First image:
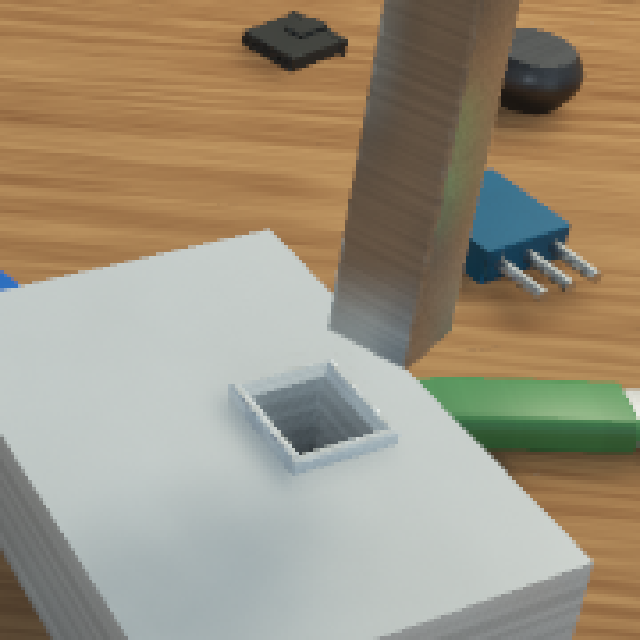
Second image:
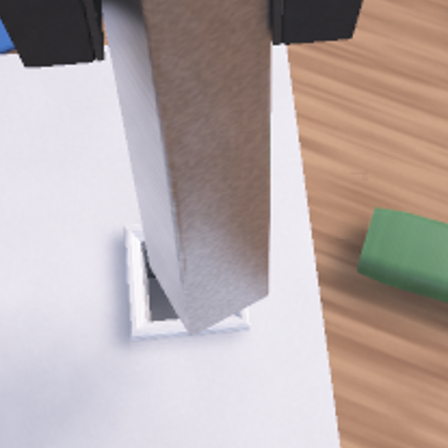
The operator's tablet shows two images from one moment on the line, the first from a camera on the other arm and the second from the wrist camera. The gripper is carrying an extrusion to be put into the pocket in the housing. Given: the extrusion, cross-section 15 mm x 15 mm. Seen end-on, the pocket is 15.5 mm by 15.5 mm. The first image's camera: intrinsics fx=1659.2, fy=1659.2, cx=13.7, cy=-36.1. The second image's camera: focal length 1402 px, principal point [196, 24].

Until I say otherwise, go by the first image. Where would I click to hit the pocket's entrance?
[313, 406]

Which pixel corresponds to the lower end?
[389, 327]

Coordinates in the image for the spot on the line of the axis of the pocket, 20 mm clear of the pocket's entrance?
[329, 313]

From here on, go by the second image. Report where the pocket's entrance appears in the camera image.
[185, 274]

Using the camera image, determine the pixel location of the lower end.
[209, 277]

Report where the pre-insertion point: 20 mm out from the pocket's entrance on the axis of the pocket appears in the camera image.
[179, 230]

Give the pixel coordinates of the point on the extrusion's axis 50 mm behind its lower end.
[196, 137]

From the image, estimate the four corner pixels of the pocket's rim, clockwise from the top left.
[139, 238], [224, 230], [232, 311], [145, 319]

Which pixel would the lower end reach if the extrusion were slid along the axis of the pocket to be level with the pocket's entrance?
[213, 325]

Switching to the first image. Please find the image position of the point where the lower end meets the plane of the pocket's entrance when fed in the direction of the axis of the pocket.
[367, 439]

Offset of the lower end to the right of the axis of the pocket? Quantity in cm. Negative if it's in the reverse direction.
1.0

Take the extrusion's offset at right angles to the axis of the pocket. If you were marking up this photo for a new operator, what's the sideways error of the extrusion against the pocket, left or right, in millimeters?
Right, 10 mm

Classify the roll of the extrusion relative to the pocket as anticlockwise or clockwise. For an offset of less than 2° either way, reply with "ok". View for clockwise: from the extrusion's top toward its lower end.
anticlockwise

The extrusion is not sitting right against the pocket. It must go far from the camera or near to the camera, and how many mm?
Far from the camera, by 5 mm.

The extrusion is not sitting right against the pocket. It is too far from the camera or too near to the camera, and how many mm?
Too near to the camera, by 5 mm.

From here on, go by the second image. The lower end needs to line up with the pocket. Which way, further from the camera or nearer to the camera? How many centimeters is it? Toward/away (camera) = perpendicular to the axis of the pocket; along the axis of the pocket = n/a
further, 1.0 cm

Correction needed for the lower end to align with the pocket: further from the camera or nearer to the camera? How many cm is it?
further, 1.0 cm
